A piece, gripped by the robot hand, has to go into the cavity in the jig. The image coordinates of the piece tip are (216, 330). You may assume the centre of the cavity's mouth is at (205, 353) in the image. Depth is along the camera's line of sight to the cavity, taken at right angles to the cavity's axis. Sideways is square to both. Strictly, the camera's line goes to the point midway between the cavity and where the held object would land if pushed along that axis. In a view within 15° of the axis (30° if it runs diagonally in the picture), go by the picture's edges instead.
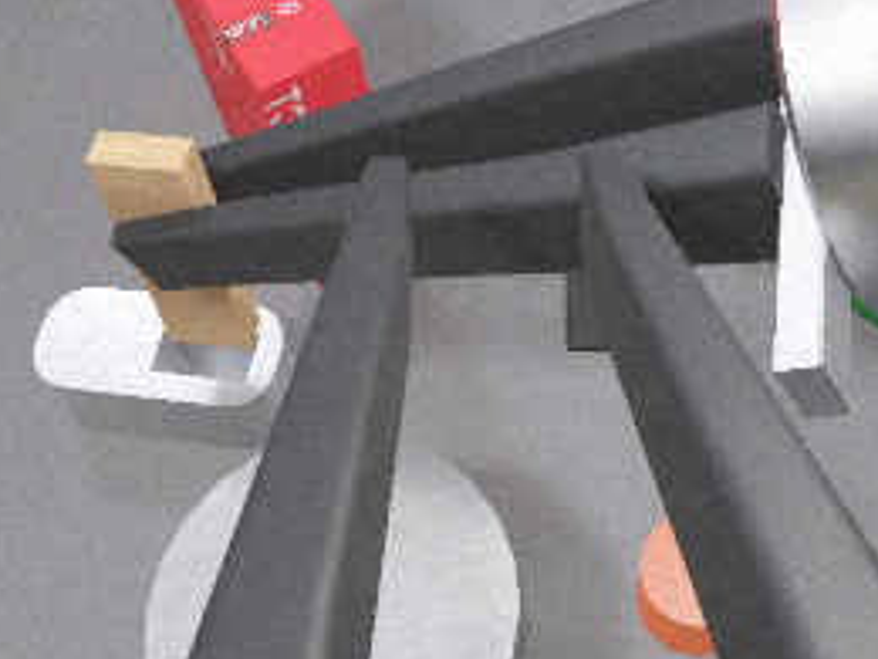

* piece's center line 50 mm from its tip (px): (148, 172)
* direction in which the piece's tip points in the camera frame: [0.04, 0.63, 0.78]
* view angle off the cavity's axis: 31°
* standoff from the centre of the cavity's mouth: 11.5 mm
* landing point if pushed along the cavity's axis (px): (230, 357)
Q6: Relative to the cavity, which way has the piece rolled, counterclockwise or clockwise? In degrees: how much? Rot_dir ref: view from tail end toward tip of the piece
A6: 0°
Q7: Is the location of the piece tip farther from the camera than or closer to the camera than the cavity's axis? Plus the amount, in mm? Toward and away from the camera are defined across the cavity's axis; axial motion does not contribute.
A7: closer, 3.7 mm
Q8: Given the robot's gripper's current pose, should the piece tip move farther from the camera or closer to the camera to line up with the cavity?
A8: farther
